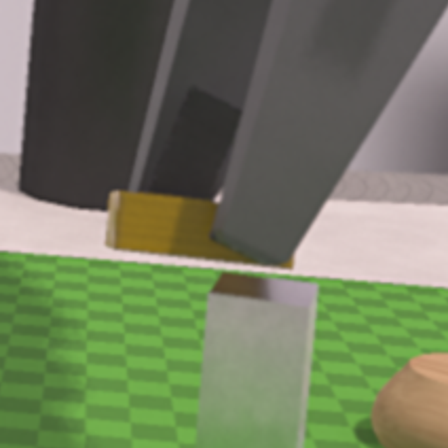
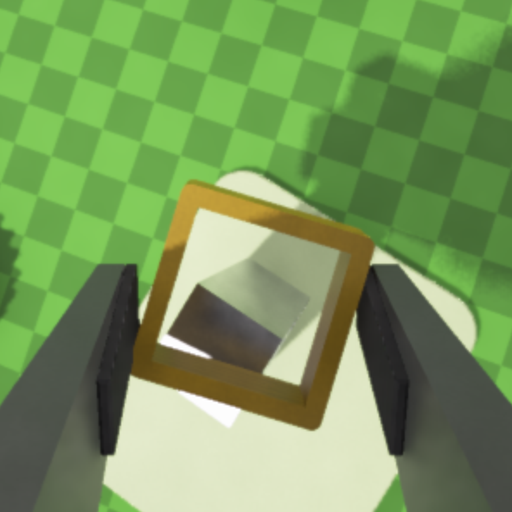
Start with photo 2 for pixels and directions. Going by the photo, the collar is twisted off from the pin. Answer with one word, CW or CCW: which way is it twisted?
CCW
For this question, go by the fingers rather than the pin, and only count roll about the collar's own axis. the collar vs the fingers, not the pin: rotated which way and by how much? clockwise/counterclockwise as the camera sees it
clockwise, 16.9°
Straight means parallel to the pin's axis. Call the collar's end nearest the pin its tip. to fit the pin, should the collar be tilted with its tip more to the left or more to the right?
right
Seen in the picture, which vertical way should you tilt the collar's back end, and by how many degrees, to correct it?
Up, 5.4°
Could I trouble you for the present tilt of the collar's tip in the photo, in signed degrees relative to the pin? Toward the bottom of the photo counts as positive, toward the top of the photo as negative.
-5.4°
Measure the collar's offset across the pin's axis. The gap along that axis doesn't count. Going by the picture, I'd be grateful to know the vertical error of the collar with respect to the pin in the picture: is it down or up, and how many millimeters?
Up, 10.7 mm
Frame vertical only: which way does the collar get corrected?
Toward the bottom
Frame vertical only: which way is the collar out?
Toward the top
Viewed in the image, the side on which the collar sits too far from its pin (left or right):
Right
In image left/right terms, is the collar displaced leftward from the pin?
No
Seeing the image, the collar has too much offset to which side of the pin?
The right
